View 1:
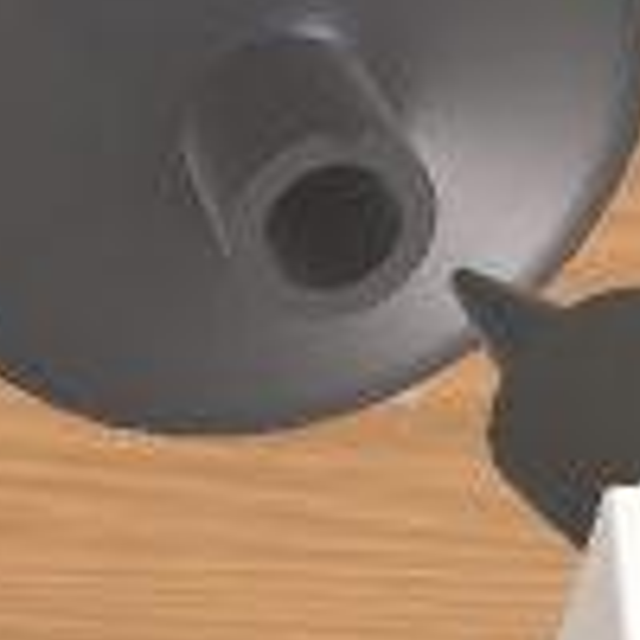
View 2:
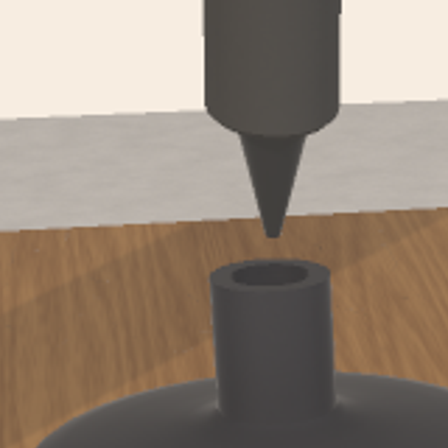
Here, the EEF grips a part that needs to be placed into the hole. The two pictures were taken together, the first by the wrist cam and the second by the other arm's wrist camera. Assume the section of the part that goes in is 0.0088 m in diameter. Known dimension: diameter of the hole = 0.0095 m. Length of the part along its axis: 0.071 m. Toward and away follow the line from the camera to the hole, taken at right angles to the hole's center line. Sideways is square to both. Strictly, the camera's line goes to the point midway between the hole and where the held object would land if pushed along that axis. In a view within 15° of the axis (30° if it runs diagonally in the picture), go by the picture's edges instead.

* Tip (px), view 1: [461, 278]
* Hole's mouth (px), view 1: [333, 227]
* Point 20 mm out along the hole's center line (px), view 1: [411, 373]
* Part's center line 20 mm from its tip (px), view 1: [629, 424]
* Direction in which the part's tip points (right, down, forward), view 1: [-0.29, -0.55, 0.79]
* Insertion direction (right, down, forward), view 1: [-0.05, -0.58, 0.81]
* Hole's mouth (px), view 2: [270, 274]
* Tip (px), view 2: [272, 235]
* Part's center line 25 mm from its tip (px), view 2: [272, 35]
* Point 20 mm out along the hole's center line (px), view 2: [260, 109]
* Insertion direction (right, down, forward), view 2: [-0.01, 0.93, 0.36]
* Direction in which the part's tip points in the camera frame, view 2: [-0.10, 0.82, 0.56]
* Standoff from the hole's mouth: 7 mm
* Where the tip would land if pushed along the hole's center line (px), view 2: [275, 291]
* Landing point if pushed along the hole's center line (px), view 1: [433, 232]
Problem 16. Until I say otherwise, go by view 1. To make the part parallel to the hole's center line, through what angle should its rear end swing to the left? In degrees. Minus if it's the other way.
12
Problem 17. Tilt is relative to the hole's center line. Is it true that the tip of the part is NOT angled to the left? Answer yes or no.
no
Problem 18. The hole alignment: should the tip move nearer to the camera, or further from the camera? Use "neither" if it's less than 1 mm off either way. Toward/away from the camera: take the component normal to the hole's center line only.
Nearer
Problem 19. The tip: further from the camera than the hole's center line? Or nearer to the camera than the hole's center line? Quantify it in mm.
Further, 4 mm
